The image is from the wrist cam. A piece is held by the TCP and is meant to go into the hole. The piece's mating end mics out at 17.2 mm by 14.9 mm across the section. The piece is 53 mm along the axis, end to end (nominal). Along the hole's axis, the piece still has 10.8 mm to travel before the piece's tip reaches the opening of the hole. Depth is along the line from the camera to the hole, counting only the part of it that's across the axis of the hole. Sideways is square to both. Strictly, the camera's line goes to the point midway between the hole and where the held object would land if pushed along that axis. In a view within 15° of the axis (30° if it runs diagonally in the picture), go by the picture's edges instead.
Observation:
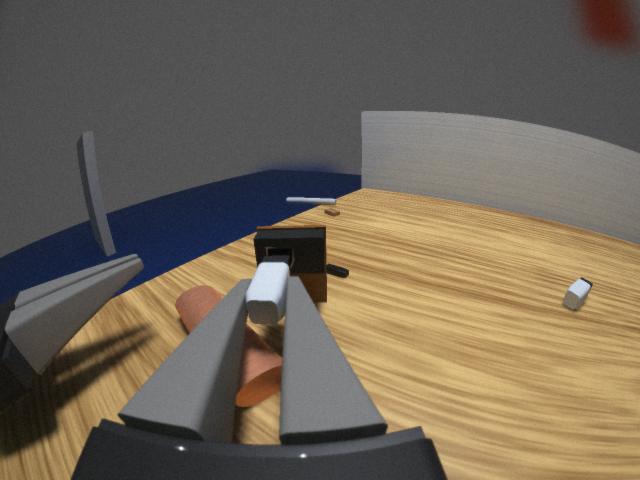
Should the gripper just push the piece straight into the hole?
Yes. It's lined up and straight, so slide it straight in.
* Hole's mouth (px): [280, 258]
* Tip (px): [278, 265]
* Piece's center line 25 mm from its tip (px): [271, 284]
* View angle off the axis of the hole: 28 deg
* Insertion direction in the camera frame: [0.01, -0.38, 0.92]
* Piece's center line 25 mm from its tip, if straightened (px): [271, 284]
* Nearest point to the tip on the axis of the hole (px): [278, 265]
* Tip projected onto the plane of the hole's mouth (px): [280, 258]
